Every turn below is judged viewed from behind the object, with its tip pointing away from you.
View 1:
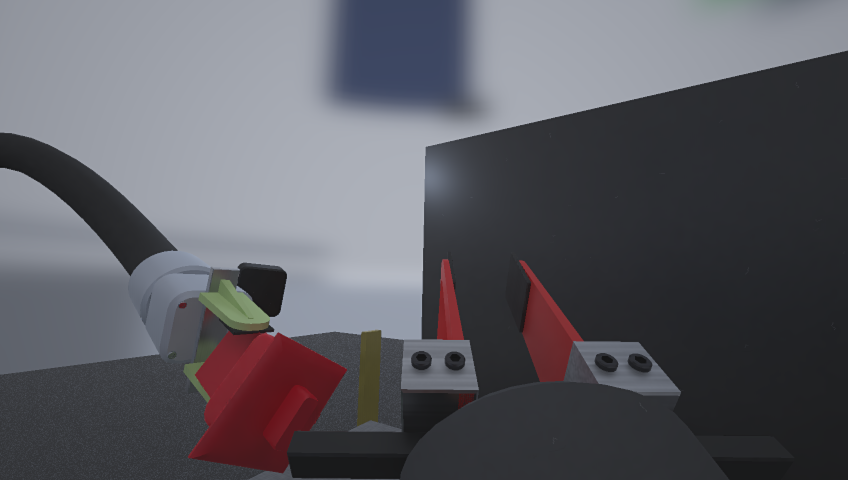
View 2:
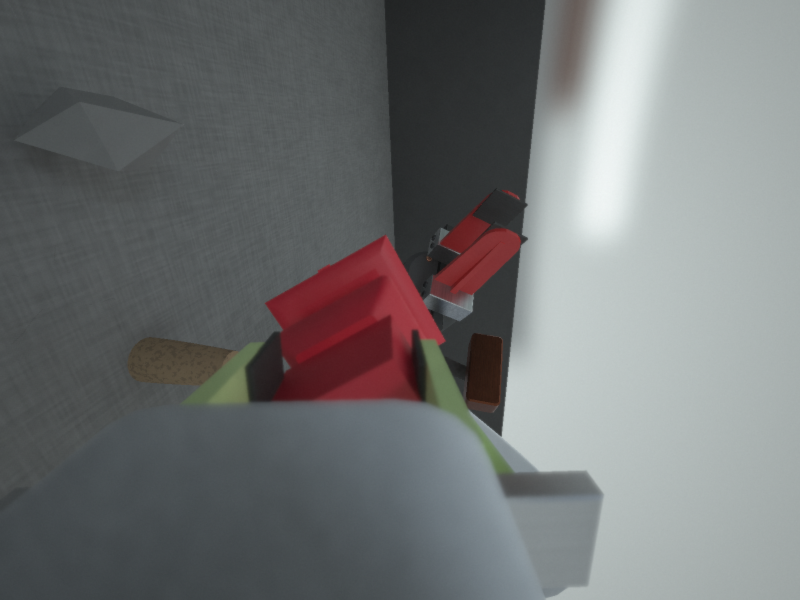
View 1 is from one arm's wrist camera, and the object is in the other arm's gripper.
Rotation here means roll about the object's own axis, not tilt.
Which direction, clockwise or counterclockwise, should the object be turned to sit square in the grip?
Clockwise
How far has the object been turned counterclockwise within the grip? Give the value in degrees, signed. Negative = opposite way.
28.8
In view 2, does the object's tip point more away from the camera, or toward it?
Away
